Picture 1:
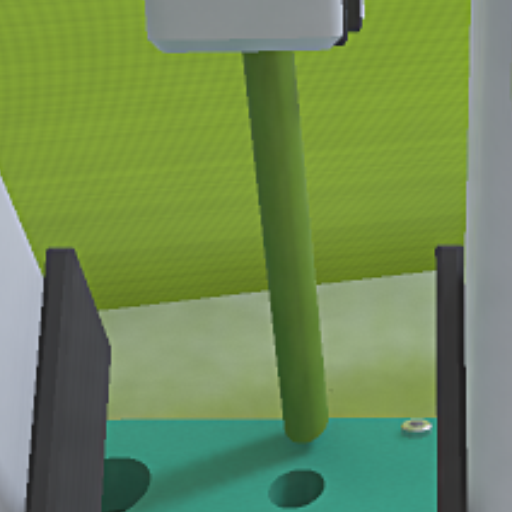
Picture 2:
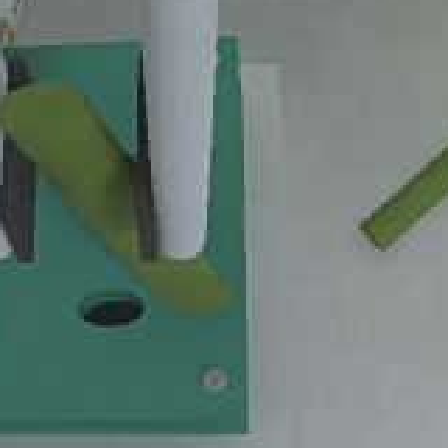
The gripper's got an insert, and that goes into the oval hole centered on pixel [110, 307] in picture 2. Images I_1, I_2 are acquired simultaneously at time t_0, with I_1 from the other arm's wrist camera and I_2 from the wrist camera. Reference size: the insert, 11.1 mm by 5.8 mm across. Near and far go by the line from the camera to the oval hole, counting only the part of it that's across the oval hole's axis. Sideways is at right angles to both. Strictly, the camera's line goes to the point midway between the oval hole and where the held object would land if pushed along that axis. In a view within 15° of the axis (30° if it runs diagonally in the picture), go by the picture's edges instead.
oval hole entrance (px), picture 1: (296, 488)
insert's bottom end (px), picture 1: (306, 420)
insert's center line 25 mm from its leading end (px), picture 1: (288, 248)
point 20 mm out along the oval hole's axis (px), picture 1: (285, 335)
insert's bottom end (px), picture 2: (199, 298)
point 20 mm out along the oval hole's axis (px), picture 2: (92, 274)
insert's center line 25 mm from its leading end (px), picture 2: (160, 253)
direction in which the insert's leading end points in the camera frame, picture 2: [0.24, 0.37, 0.90]
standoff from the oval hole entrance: 3 mm
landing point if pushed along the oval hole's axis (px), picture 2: (200, 302)
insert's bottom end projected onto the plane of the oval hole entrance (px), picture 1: (307, 439)
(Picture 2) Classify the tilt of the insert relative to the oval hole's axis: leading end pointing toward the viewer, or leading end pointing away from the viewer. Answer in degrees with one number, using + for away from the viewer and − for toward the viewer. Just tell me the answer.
-4
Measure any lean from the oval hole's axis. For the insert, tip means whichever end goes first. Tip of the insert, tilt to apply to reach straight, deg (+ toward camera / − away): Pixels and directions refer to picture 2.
-4°
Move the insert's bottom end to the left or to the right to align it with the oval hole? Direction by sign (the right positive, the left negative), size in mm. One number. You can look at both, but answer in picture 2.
-15
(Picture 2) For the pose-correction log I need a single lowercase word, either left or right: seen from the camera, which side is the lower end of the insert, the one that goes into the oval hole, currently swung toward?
right
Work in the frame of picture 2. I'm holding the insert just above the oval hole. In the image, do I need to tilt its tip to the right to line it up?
No
